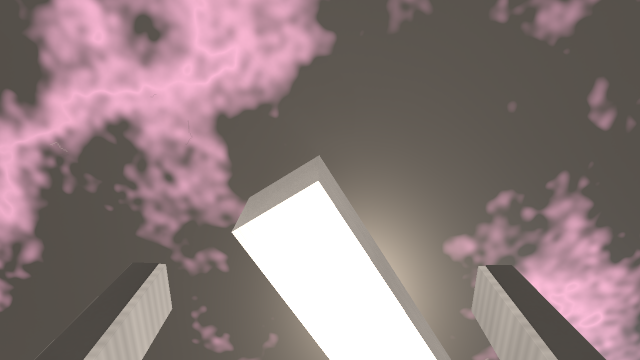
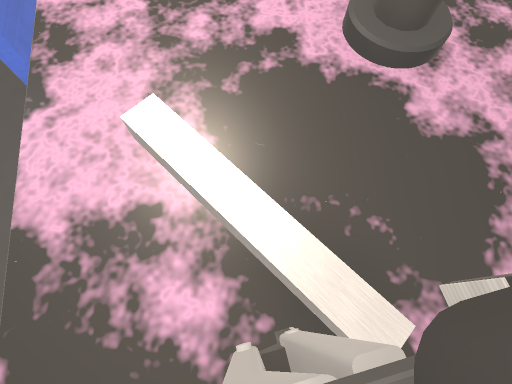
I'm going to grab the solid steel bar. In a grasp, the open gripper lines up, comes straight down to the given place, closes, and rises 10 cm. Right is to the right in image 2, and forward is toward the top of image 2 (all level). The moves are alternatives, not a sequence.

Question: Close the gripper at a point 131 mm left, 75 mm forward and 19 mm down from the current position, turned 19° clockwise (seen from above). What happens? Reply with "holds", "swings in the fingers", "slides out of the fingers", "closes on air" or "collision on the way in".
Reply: collision on the way in

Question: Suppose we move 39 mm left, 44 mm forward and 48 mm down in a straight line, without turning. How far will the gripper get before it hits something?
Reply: About 59 mm

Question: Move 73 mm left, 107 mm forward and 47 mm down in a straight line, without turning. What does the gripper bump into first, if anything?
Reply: The solid steel bar
